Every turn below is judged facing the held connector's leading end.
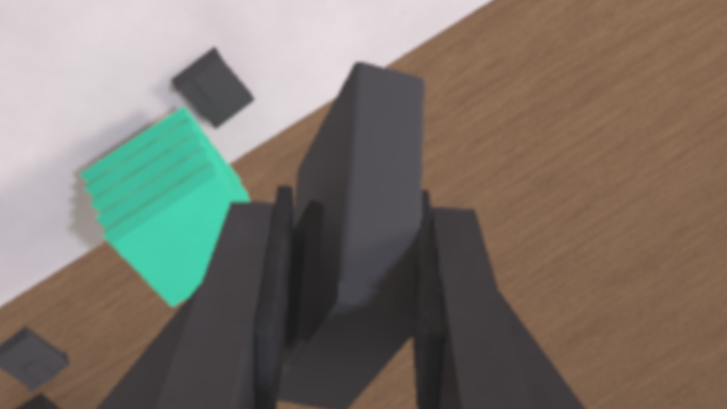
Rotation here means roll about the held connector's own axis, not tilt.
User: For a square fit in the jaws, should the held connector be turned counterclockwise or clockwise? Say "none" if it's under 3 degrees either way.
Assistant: clockwise
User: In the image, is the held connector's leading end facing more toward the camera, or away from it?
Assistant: away
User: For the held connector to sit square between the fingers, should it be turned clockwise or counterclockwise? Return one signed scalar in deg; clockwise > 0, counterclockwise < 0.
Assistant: 18
